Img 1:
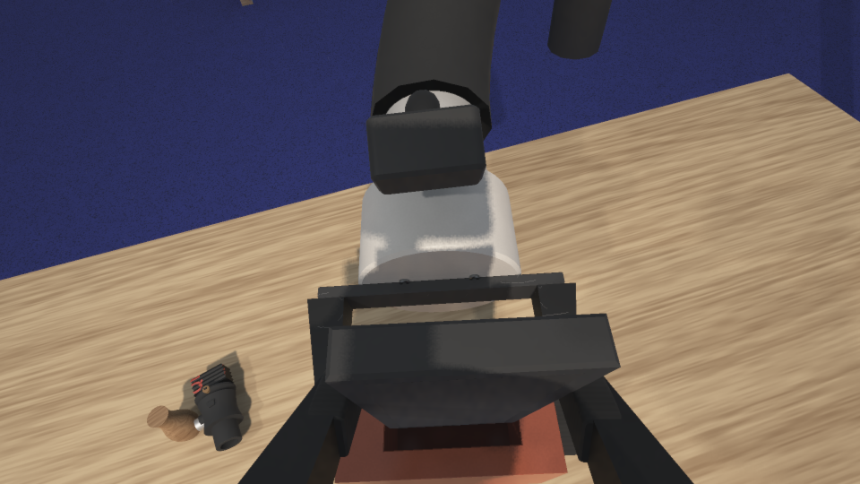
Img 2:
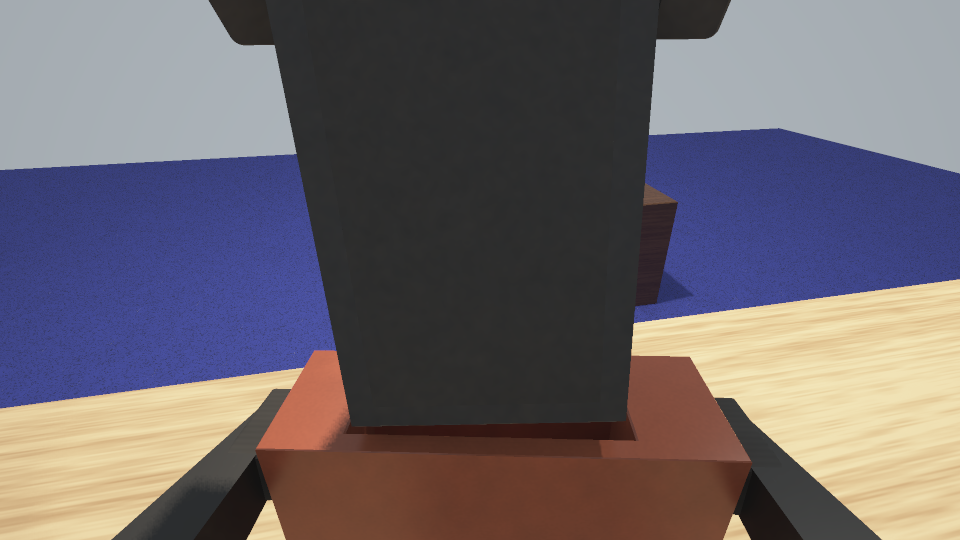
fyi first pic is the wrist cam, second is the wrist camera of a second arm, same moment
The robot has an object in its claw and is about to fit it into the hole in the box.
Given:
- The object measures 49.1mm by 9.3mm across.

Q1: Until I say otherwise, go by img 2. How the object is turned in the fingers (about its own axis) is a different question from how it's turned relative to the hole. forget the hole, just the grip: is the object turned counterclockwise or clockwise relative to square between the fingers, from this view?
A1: counterclockwise
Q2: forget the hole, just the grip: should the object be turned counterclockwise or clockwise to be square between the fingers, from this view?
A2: clockwise
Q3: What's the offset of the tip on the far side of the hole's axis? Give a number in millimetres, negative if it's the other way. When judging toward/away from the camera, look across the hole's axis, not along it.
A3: -4.7
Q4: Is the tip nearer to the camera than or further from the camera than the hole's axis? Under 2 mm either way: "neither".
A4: nearer
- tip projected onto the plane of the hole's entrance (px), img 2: (487, 424)
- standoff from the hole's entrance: 3.7 mm
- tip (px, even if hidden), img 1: (451, 412)
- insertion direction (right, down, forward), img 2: [0.01, 0.89, 0.46]
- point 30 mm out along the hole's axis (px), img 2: (489, 276)
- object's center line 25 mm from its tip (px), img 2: (479, 289)
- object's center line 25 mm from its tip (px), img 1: (453, 405)
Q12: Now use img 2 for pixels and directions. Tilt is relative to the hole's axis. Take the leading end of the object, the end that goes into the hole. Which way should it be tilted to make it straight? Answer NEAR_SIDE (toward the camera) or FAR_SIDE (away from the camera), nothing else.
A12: FAR_SIDE
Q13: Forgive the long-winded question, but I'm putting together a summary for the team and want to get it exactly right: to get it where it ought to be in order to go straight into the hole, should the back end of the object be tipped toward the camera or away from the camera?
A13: Toward
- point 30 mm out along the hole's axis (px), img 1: (449, 411)
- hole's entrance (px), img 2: (489, 407)
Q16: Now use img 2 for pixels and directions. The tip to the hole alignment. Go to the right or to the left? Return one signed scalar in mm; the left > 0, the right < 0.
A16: -0.5
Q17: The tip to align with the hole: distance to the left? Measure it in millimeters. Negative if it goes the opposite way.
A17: -0.5
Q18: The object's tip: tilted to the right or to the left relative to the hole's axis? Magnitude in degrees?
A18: 3° right
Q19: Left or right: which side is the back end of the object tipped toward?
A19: Left
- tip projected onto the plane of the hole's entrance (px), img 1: (451, 414)
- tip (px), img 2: (487, 410)
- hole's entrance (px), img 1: (451, 427)
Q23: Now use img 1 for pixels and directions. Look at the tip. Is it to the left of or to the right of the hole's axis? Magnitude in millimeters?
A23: 0.2 mm right
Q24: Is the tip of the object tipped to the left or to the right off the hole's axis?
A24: left
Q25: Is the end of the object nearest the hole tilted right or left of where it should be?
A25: left
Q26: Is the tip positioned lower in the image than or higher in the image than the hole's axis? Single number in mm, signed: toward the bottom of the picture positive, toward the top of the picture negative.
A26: -4.7
